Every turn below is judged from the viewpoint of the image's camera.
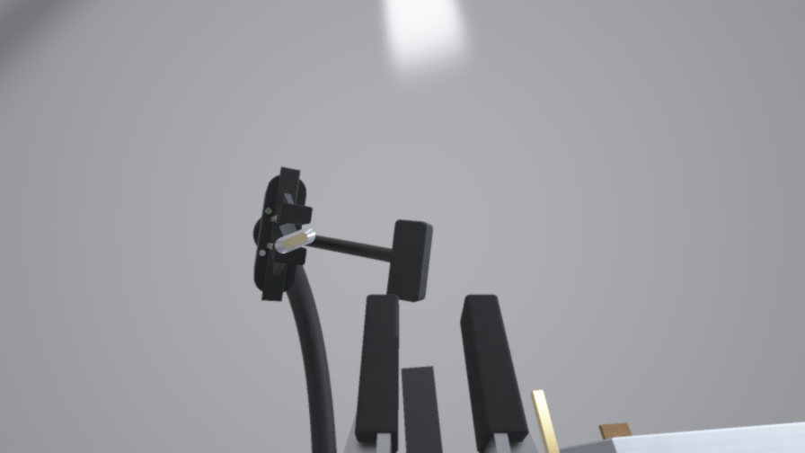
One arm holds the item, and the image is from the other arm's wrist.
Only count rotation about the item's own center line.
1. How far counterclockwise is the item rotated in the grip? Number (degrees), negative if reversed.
+30.4

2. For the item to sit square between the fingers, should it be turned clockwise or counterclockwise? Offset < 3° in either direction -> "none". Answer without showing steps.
Clockwise
